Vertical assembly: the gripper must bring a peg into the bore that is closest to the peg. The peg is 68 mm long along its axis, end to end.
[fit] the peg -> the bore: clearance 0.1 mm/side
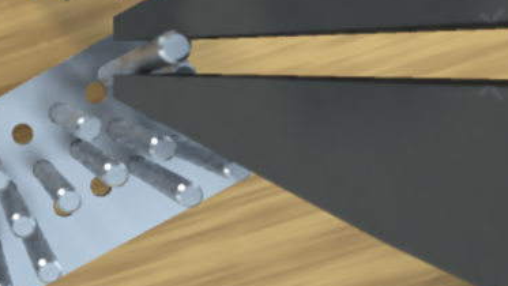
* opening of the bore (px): (96, 93)
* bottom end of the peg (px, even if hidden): (108, 75)
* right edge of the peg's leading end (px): (116, 75)
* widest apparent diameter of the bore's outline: 22 px
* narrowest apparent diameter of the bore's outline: 22 px
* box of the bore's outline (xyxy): [85, 82, 107, 103]
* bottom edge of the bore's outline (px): (96, 103)
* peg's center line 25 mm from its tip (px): (126, 67)
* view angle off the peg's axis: 10.5°
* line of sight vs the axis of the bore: 11.6°
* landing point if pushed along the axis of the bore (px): (101, 74)
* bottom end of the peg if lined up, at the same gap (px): (102, 94)
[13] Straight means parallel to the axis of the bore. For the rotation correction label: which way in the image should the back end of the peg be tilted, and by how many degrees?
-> Right, 2.6°
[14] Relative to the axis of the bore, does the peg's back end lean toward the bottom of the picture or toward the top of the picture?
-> up
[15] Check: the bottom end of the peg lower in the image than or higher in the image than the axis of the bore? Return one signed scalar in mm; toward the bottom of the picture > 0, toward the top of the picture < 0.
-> -5
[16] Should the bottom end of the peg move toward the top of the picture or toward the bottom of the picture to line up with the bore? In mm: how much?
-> down, 5 mm
